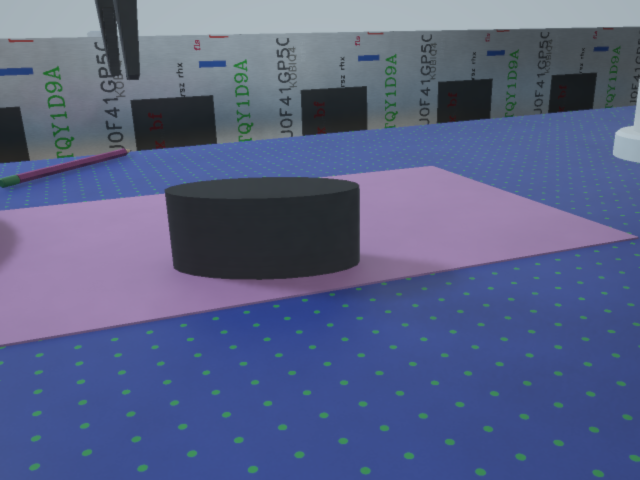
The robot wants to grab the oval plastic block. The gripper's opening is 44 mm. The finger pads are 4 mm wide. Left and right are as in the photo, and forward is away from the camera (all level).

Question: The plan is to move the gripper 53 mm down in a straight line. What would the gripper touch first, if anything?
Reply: Nothing
